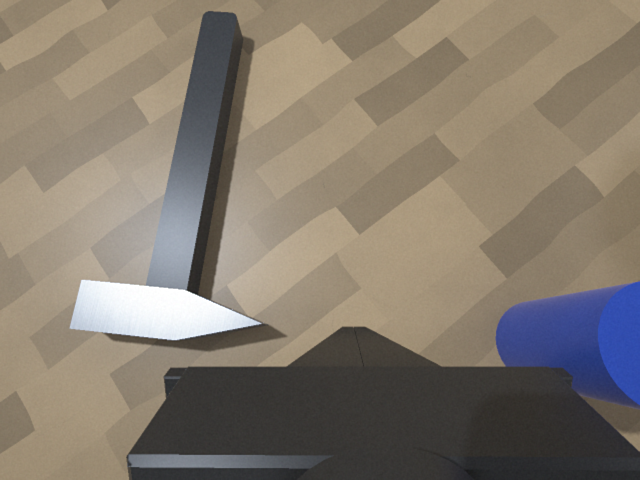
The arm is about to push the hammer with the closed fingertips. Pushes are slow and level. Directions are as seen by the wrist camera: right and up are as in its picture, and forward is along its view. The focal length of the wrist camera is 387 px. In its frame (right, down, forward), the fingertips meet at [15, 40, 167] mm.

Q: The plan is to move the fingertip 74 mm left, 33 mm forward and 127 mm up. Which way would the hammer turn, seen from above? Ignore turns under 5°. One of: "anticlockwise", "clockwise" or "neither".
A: anticlockwise

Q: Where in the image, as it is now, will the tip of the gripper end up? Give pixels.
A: [204, 72]

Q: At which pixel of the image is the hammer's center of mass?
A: [164, 292]

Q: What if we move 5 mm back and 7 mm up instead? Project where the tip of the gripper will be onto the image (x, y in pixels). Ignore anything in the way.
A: [354, 318]

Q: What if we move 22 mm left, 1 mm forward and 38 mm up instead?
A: [302, 244]

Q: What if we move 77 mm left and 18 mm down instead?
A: [175, 374]

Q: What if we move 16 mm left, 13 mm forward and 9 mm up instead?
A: [316, 306]

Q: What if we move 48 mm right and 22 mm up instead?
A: [464, 281]

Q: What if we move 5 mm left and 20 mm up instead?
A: [340, 286]
